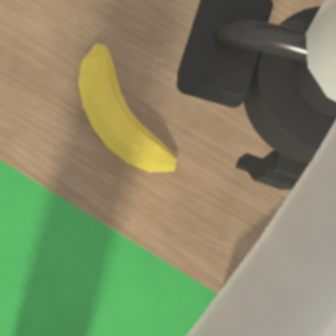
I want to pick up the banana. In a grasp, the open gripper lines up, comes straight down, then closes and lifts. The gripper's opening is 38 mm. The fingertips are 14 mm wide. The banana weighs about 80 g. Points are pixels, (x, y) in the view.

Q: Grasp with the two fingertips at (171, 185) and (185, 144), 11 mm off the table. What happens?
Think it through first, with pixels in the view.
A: Way in: clear.
The fingers overlap it by 4 mm from their tips.
They meet a corner or a slope.
That's too steep for friction to hold.
Answer: It slips out of the fingers as they lift.
